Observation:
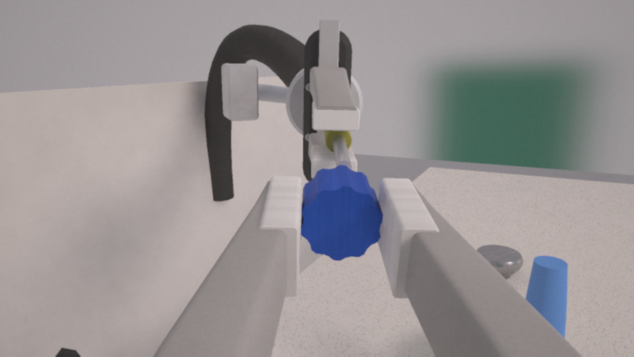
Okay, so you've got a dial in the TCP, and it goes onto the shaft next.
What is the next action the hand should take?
Move the dial 4.1 mm right and 0.8 mm to the far side. Then slide it straight on.

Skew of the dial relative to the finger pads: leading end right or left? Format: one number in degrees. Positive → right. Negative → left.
0
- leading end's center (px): (338, 199)
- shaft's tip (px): (344, 167)
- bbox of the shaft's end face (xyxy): [336, 160, 351, 175]
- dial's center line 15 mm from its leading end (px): (341, 221)
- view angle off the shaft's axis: 21°
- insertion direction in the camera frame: [-0.01, -0.38, 0.93]
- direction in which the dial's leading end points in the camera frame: [-0.01, -0.38, 0.93]
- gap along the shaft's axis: 30.2 mm
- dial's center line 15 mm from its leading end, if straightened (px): (341, 221)
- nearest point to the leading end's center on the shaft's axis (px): (350, 199)
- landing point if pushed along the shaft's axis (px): (333, 167)
